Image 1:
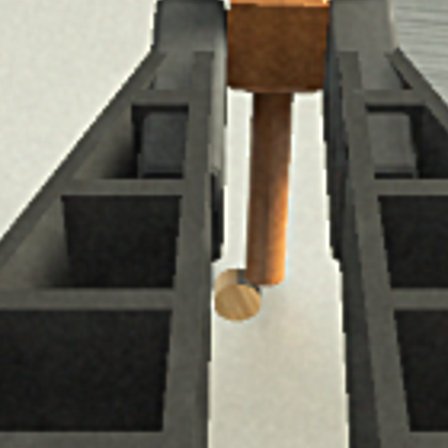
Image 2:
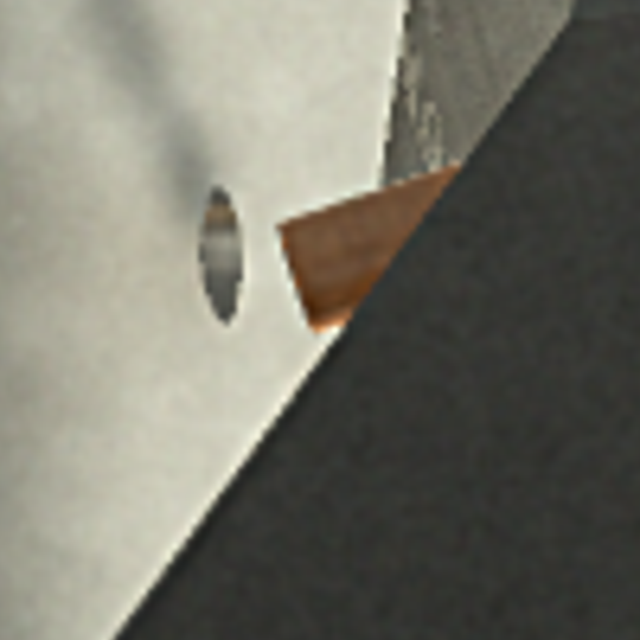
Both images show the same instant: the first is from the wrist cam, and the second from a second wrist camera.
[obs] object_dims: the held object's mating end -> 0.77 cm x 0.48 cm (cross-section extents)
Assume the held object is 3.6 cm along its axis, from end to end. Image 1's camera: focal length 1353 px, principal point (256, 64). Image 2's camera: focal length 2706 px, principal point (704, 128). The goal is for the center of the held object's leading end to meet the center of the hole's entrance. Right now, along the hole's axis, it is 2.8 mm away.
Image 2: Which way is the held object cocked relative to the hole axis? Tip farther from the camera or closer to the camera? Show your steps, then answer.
If it were straight, the held object would be seen about 73° from end-on
It's seen about 89° from end-on
Its back end leans 89 - 73 = 16° farther from the camera, so its tip points closer to the camera
Answer: closer
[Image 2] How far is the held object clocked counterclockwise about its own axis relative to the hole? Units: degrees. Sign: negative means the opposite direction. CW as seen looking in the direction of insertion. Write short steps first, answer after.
Across its tip, its midline runs from (281, 246) to (304, 311)
Matched to the hole, that would run from (281, 246) to (304, 311)
So it's rolled about 0°
Answer: 0
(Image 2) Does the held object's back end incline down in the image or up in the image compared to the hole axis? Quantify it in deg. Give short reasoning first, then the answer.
Tip at (293, 279)
10 mm back along its center line: (465, 220)
If it were straight, that would be at (468, 249)
The difference has a component of 29.0 px up in the image
At about 18.15 px/mm, that's 29.0 / 18.15 = 1.6 mm
Its back end leans asin(1.6 / 10) = 9° that way, so its tip points down in the image
Answer: up, 9°
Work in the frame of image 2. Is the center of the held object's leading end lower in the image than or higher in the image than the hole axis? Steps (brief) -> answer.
Tip at (293, 279), hole at (222, 255)
Gap along the axis ≈ 2.8 mm
Pushed straight in, it lands at (243, 287)
Its miss has a component of 35.3 px down in the image
Scale that way ≈ 18.28 px/mm
Offset = 35.3 / 18.28 = 1.9 mm
Answer: lower
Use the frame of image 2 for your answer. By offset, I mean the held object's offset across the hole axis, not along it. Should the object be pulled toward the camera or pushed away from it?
pulled
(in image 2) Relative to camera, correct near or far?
Near
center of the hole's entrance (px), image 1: (237, 294)
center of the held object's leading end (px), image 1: (264, 271)
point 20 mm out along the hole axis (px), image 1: (235, 170)
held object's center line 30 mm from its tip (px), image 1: (275, 33)
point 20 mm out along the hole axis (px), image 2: (580, 193)
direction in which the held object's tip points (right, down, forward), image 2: [-0.94, 0.32, -0.14]
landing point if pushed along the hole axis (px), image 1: (264, 287)
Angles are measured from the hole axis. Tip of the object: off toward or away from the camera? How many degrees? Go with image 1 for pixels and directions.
Toward, 18°
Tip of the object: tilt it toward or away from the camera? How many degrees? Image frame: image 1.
Away, 18°
